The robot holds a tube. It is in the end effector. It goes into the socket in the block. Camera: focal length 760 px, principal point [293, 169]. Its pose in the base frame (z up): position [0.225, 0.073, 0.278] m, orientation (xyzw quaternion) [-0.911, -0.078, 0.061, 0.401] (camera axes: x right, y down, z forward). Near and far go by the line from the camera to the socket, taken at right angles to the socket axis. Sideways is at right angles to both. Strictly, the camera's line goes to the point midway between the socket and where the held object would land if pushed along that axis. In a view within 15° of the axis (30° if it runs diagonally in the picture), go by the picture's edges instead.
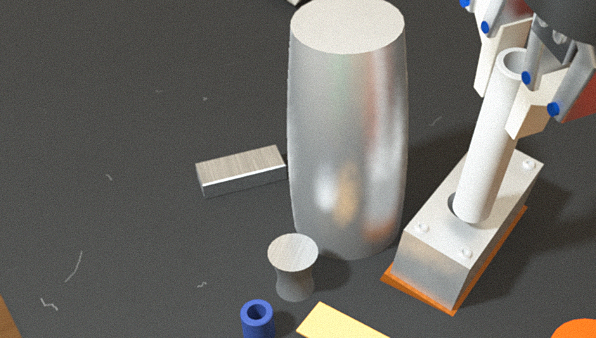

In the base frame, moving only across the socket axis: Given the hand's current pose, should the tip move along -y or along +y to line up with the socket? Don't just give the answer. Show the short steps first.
Move right ≈ -2.4 mm, along [0.96, -0.24, -0.17]
Move to the far side ≈ 6.5 mm, along [0.25, 0.97, 0.03]
y: -2.4 × -0.24 + 6.5 × 0.97 = 6.9 mm
So: +y

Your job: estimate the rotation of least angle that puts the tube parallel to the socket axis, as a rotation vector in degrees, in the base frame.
[-4, 4, 1]

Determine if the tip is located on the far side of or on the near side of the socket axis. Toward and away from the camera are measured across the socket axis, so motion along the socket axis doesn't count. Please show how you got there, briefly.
Tip at [471, 207], socket at [466, 205]
Gap along the axis ≈ 7.0 mm
Pushed straight in, it lands at [467, 217]
Its miss has a component of 10.8 px to the near side
Scale that way ≈ 1.66 px/mm
Offset = 10.8 / 1.66 = 6.5 mm
So: near side

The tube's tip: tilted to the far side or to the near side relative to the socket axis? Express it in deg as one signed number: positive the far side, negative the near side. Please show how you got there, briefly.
Tip at [471, 207]
50 mm back along its center line: [497, 130]
If it were straight, that would be at [506, 125]
The difference has a component of 7.7 px to the near side
At about 1.73 px/mm, that's 7.7 / 1.73 = 4.5 mm
Its rear end leans asin(4.5 / 50) = 5° that way, so its tip points to the far side
So: 5

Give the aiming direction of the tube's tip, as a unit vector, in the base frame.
[-0.09, 0.15, -0.99]

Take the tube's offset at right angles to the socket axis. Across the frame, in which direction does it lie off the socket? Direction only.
right

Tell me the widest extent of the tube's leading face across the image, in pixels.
39 px

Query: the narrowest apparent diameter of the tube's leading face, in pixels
30 px

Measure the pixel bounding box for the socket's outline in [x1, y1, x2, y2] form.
[447, 190, 485, 220]

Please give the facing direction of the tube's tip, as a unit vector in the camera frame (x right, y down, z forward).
[-0.01, 0.62, 0.78]

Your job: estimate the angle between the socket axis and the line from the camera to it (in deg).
43 degrees

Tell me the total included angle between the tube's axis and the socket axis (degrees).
6 degrees
